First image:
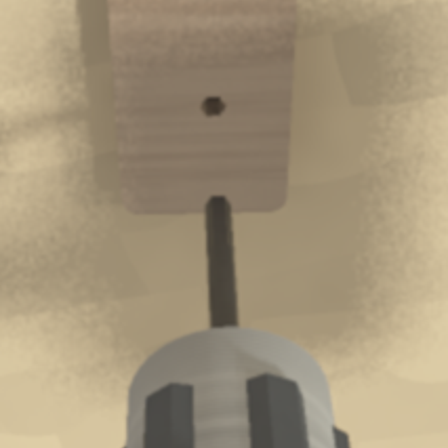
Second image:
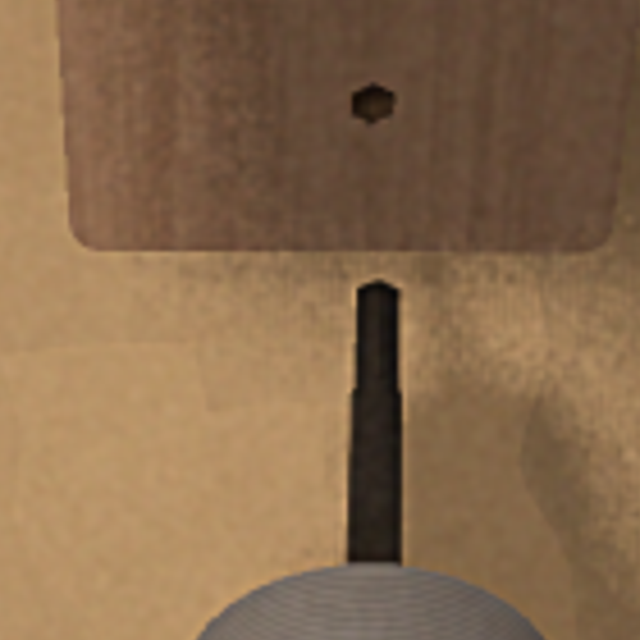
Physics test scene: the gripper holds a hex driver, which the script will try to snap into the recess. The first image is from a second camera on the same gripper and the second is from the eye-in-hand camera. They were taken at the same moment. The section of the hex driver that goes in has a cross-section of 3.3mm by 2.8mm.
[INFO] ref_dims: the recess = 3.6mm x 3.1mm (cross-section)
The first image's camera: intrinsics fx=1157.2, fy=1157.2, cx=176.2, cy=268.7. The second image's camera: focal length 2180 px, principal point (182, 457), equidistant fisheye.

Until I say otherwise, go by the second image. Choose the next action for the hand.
Swing the hex driver's rear end 3° to the right, pivoting on its leading end. Shift the hex driver 1 mm to the right. Then slide it straight in.

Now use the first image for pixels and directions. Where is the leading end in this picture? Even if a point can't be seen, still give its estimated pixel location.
(217, 204)

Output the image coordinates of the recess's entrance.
(213, 107)

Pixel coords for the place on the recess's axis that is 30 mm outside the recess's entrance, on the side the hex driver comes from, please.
(219, 249)

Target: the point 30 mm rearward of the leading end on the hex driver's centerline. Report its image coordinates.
(227, 373)

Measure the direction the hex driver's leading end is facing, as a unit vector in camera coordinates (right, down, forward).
[0.00, -0.62, 0.78]

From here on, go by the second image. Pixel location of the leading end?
(377, 296)

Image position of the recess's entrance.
(373, 105)

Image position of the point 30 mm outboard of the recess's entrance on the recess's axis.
(396, 374)

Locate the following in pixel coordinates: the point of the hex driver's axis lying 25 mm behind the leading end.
(373, 574)

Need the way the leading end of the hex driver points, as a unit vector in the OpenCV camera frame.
[0.08, -0.68, 0.73]

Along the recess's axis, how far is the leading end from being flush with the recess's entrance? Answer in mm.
22 mm

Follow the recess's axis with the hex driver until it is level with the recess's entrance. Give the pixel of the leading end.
(362, 104)

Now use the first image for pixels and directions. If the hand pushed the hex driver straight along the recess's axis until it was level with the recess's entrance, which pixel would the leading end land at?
(213, 102)
